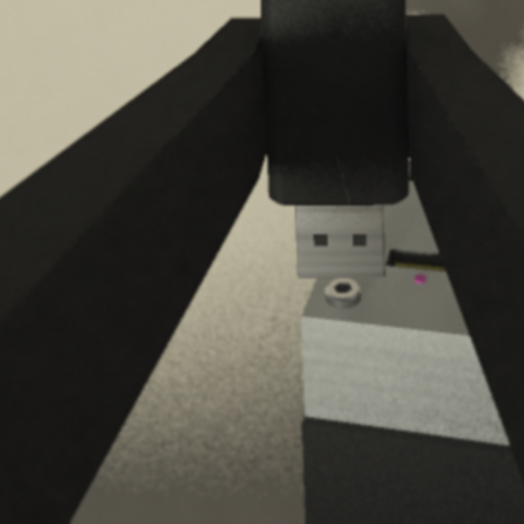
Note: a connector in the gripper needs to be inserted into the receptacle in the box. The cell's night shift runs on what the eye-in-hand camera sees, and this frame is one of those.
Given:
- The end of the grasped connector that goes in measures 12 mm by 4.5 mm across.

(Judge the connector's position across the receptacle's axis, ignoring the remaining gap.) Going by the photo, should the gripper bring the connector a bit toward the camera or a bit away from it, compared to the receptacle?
A bit away from the camera, 25 mm.
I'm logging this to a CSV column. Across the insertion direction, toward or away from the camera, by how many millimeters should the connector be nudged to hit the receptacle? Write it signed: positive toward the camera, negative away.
-25
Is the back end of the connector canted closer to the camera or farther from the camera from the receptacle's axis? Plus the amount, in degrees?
0.0°
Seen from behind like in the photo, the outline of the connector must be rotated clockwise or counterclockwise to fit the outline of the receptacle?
clockwise
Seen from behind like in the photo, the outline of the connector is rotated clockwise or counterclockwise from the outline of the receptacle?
counterclockwise
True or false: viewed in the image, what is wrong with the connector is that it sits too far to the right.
False
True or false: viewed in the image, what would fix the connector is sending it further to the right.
True
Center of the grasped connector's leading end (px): [341, 269]
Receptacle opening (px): [423, 260]
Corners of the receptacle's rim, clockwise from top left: [389, 248], [461, 255], [459, 273], [385, 266]
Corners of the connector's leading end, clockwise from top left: [300, 259], [384, 259], [385, 279], [297, 279]
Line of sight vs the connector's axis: 56.9°
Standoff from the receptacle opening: 15 mm
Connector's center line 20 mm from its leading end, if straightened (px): [337, 132]
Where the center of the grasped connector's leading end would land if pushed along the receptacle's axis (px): [344, 367]
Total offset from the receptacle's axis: 28 mm
